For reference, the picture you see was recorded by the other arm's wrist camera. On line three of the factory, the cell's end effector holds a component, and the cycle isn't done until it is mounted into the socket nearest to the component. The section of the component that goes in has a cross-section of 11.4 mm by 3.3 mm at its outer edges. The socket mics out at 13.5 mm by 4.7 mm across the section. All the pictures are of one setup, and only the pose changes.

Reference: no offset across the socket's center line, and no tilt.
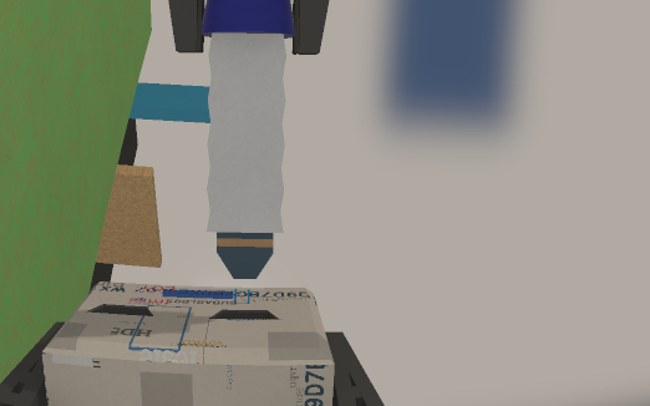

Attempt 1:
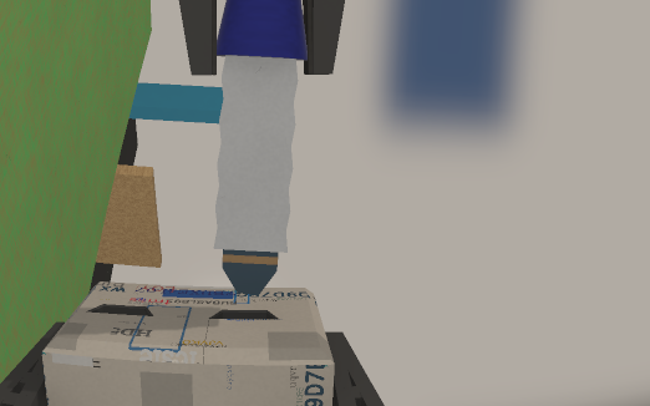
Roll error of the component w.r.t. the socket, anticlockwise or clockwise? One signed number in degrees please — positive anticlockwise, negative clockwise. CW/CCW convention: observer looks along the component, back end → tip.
-1
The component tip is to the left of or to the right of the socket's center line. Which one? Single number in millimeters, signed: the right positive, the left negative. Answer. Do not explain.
0.8
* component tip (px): (248, 292)
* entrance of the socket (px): (244, 314)
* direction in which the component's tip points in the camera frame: [-0.05, 1.00, 0.02]
